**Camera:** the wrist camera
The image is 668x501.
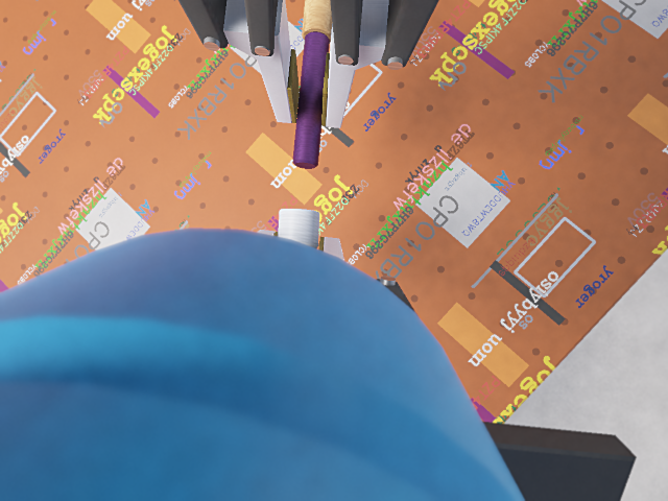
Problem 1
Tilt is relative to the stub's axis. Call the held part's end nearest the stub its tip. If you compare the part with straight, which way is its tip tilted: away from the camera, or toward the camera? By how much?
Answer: Toward the camera, 3.4 degrees
